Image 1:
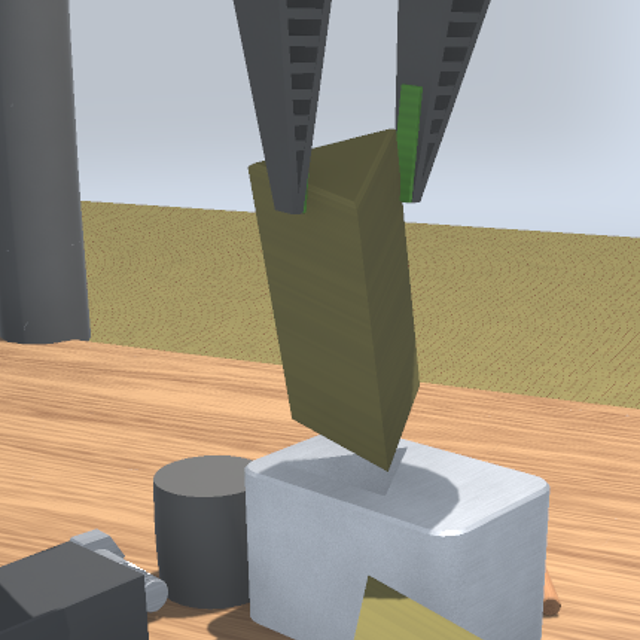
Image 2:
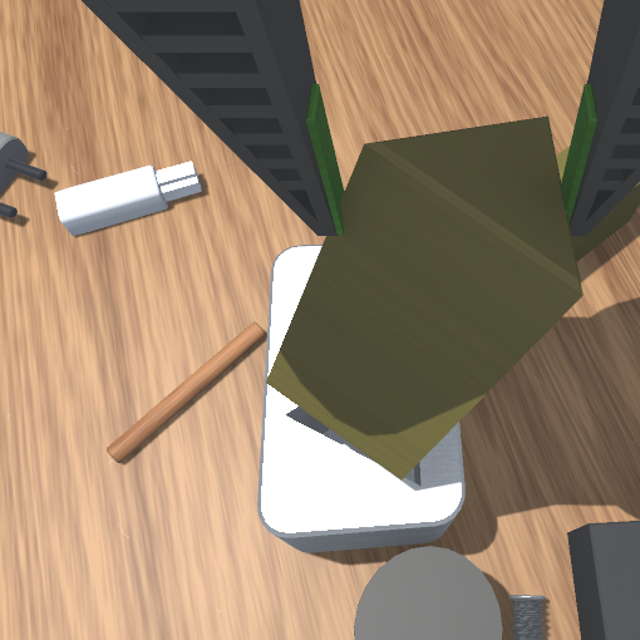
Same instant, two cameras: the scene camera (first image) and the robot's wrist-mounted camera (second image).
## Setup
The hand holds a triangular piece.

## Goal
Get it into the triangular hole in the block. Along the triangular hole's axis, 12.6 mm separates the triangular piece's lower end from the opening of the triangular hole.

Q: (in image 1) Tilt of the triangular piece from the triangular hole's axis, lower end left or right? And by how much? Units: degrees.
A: 6° right
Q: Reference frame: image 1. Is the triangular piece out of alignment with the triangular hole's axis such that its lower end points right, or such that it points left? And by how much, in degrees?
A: 6° right
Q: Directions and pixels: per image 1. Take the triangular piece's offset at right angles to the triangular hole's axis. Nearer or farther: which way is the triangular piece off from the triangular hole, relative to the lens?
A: Farther
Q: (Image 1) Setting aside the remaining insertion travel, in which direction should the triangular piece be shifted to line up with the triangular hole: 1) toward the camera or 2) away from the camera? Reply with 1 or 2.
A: 1
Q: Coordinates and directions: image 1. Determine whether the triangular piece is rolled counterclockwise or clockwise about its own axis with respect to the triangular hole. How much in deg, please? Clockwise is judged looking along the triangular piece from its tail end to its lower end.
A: 5° clockwise
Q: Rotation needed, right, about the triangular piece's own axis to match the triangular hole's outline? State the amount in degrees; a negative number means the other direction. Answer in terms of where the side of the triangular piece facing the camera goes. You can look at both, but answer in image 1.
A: 5
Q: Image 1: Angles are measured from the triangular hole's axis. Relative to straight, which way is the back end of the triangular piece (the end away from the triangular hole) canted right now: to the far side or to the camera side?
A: Camera side
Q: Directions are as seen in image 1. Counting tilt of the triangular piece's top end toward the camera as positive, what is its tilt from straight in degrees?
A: 19°
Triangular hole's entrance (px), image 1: [358, 468]
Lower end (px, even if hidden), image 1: [366, 427]
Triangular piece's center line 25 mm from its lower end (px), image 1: [358, 363]
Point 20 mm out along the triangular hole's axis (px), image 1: [357, 408]
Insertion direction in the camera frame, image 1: [0.04, 0.91, 0.41]
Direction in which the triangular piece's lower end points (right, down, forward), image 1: [0.16, 0.72, 0.67]
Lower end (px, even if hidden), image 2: [357, 397]
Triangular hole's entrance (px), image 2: [373, 409]
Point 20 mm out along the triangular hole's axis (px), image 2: [371, 389]
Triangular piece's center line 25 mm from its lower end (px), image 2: [385, 354]
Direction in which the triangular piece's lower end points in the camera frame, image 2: [-0.38, 0.60, 0.71]
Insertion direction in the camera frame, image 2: [-0.08, 0.50, 0.86]
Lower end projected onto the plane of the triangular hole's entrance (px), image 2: [359, 409]
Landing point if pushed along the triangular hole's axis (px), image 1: [366, 465]
